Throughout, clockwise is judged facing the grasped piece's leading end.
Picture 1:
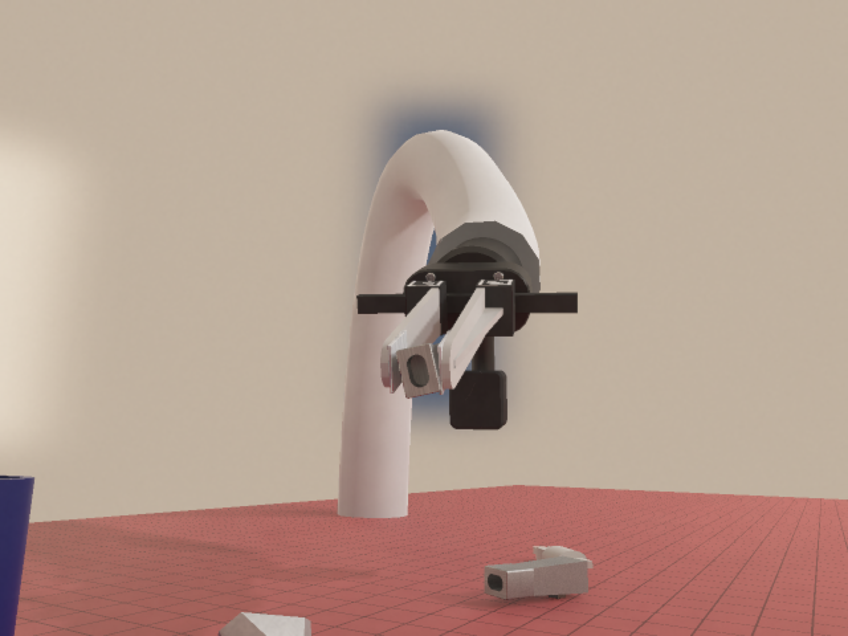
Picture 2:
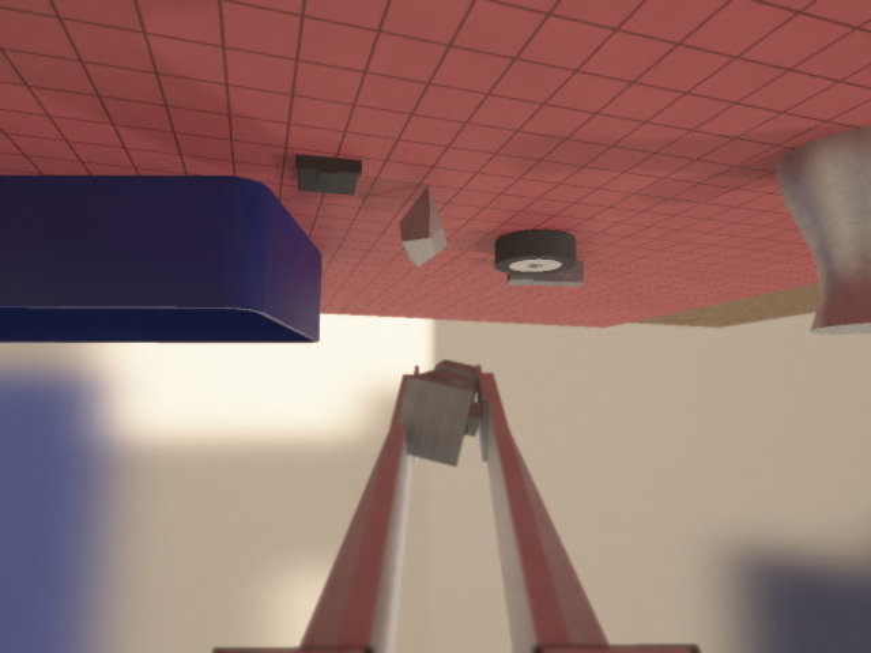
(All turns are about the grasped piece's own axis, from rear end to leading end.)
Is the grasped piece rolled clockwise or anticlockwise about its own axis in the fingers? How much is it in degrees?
Anticlockwise, 13°
